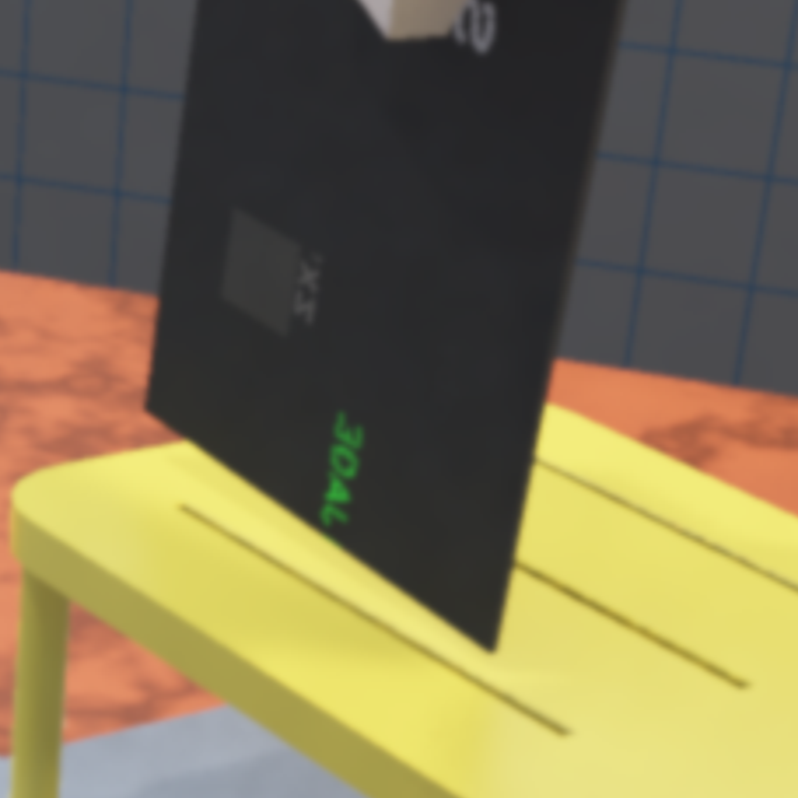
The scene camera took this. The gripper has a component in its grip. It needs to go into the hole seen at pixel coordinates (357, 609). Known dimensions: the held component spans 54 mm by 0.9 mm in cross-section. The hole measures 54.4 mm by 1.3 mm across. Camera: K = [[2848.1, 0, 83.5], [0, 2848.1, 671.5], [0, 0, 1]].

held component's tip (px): (306, 524)
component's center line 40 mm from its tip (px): (376, 92)
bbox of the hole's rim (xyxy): [179, 505, 565, 730]
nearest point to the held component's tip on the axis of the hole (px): (360, 578)
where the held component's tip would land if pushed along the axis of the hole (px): (303, 554)

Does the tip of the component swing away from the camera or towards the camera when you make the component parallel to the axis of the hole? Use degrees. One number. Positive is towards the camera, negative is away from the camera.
2

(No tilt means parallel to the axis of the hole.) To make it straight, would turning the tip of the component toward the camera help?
Yes

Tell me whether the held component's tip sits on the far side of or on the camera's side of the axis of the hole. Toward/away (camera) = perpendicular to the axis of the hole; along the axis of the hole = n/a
far side

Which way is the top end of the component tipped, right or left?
It's tipped right.

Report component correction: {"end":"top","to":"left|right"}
{"end":"top","to":"left"}

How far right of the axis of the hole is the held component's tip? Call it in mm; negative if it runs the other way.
-5.2

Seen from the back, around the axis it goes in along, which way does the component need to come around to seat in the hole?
Counterclockwise

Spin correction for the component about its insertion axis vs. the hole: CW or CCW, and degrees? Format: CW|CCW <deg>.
CCW 2
